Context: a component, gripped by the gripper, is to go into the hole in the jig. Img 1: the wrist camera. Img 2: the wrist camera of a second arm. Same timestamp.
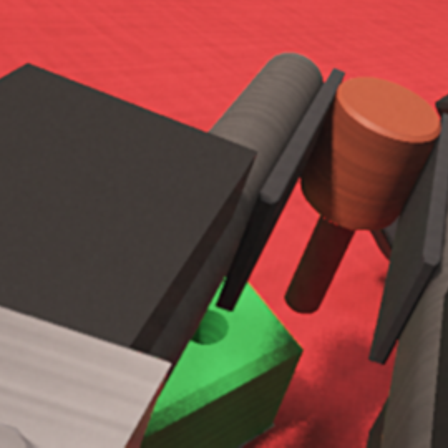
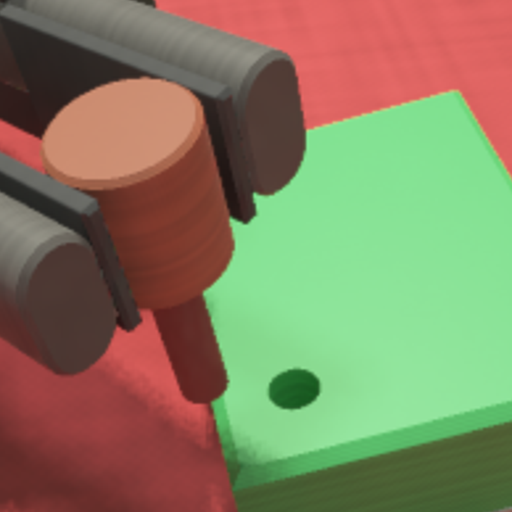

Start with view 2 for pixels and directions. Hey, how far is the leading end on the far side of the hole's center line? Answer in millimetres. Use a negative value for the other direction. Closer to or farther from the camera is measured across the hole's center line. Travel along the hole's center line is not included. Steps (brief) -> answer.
View 2: leading end at (204, 384), hole at (294, 388)
View 1: leading end at (302, 299), hole at (205, 326)
Let g be the gap along the axis, d the offset away from view 2's camera, and s the offset to the right in view 2
s ≈ -9.4 mm
In view 2 it looks 2.3 mm out along the axis: 0.65 g + 0.75 d + 0.05 s = 2.3
In view 1 it looks 5.7 mm out along the axis: 0.67 g - 0.52 d + 0.53 s = 5.7
Solving: g = 11.2 mm, d = -6.1 mm
So: -6.1

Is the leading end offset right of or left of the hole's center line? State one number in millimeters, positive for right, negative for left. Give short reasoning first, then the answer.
Leading end at (204, 384), hole at (294, 388)
Gap along the axis ≈ 11.3 mm
Pushed straight in, it lands at (224, 448)
Its miss has a component of 82.5 px left
Scale that way ≈ 8.75 px/mm
Offset = 82.5 / 8.75 = 9.4 mm
So: -9.4

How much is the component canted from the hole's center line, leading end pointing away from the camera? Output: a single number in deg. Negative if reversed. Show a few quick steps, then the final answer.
If it were straight, the component would be seen about 42° from end-on
It's seen about 41° from end-on
Its tail end leans 42 - 41 = 1° closer to the camera, so its leading end points farther from the camera
So: 1

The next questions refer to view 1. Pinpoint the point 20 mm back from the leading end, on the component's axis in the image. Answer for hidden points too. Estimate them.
(354, 186)

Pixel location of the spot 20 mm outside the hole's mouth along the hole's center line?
(243, 219)

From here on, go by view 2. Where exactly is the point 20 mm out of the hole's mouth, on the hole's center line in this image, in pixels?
(268, 261)

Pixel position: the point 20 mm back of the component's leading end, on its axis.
(158, 244)

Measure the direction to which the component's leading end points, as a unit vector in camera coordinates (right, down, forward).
[0.21, 0.59, 0.78]

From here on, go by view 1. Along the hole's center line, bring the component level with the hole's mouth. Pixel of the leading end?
(279, 356)

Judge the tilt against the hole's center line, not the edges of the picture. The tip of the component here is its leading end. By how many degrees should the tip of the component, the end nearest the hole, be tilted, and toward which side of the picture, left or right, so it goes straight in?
2° to the right

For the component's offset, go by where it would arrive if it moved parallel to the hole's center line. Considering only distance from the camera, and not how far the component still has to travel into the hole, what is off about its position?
It is too close to the camera
